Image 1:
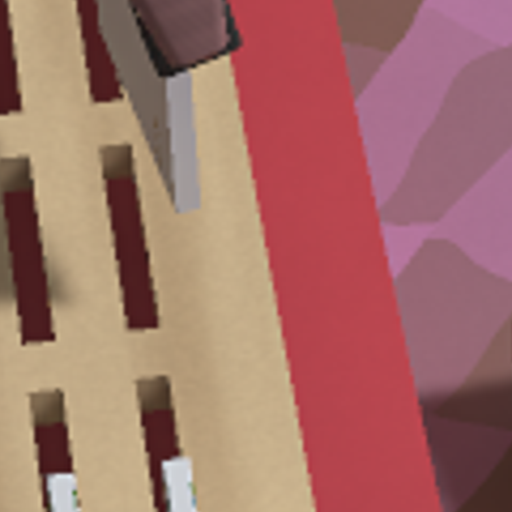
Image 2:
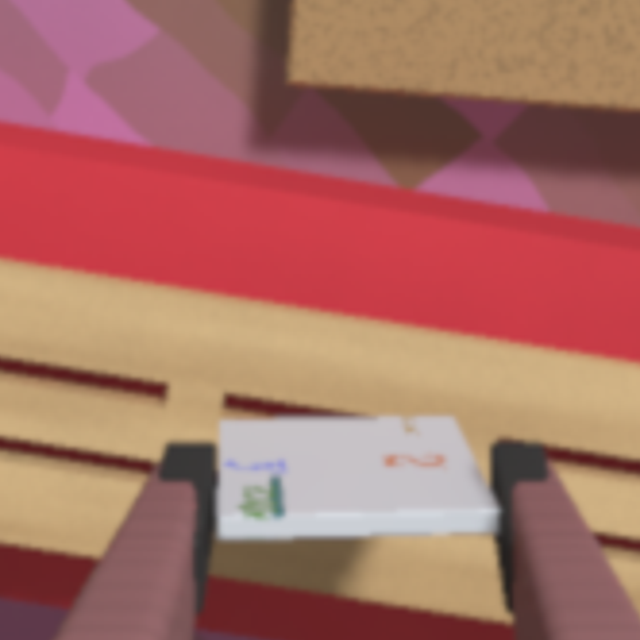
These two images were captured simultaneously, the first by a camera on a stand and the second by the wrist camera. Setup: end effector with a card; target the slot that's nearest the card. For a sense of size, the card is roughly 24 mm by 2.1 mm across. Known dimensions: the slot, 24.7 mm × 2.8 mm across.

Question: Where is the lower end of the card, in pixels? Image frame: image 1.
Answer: (149, 118)
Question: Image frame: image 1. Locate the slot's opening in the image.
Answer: (129, 235)
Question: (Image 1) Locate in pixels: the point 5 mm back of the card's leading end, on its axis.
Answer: (145, 74)
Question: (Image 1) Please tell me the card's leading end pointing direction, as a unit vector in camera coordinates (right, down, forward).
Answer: [0.03, 0.68, 0.73]
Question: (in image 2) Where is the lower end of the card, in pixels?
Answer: (336, 427)
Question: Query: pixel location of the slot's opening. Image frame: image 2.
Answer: (332, 422)
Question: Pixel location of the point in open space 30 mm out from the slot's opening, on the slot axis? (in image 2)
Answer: (329, 503)
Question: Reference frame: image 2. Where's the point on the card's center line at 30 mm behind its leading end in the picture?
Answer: (358, 518)
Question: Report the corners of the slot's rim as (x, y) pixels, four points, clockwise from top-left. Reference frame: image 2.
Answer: (223, 391), (444, 427), (440, 452), (219, 416)
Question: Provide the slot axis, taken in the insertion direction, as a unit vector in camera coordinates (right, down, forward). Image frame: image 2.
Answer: [-0.02, -0.09, 1.00]
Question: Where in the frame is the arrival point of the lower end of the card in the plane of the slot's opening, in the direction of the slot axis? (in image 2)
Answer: (337, 398)
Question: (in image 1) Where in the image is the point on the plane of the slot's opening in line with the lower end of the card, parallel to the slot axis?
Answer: (160, 232)
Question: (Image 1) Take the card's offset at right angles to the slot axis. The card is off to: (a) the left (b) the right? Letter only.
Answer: b
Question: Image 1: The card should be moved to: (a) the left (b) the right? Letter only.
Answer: a
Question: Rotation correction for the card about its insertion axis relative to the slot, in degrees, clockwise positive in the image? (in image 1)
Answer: +9
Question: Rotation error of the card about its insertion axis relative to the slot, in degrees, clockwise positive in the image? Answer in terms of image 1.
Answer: -9
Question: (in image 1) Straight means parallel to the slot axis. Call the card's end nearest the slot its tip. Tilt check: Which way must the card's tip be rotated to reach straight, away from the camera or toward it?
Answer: The tip must be rotated 4° toward the camera.
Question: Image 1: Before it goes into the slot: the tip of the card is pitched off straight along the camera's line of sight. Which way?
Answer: Away from the lens
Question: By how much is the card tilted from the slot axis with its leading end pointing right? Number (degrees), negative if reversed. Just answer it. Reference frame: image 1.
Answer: -1
